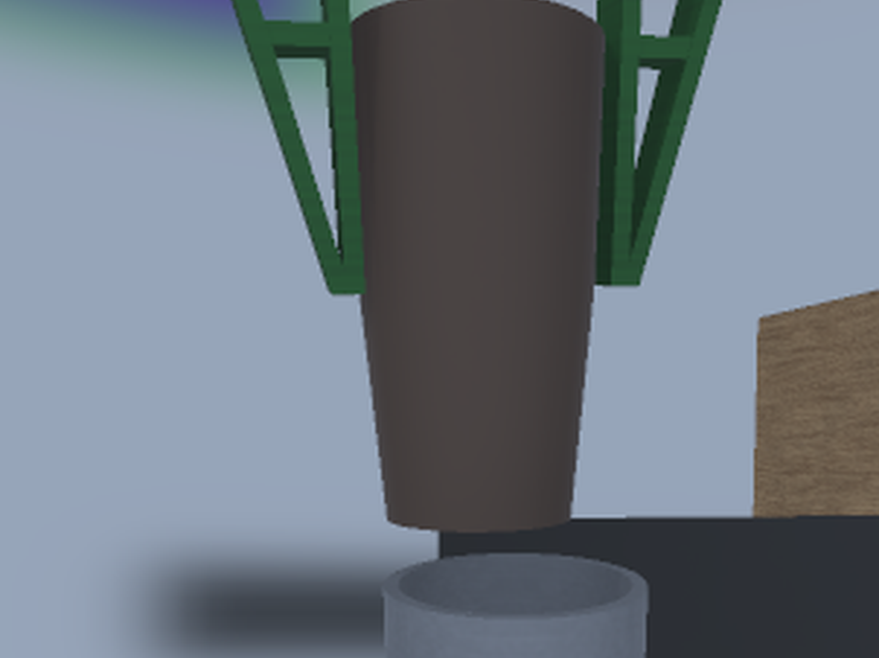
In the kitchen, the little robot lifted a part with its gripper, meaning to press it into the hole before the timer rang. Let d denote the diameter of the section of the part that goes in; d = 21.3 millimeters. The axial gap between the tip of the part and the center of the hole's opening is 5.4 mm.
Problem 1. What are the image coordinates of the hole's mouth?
[515, 581]
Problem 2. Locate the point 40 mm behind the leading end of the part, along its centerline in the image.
[474, 60]
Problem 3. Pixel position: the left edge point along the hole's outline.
[398, 581]
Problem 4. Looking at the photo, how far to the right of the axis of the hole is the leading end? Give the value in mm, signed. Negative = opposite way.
-3.4
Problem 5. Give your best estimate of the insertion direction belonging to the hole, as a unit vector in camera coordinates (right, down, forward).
[0.00, 0.98, 0.22]
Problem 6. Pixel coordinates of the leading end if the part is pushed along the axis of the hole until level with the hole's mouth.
[479, 572]
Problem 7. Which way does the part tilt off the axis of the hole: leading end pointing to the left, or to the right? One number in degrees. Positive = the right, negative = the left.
0.3
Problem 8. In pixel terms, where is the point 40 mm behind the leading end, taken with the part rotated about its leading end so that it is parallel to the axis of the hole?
[476, 56]
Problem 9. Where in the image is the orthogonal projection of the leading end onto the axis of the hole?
[515, 523]
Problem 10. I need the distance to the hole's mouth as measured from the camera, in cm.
8.4 cm
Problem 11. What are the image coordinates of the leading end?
[479, 516]
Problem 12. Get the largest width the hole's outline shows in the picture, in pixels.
235 px
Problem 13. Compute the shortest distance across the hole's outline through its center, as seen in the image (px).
58 px
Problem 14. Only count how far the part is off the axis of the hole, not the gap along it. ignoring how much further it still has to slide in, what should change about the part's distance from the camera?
make it closer
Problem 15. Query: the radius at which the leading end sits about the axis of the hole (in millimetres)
5.0 mm
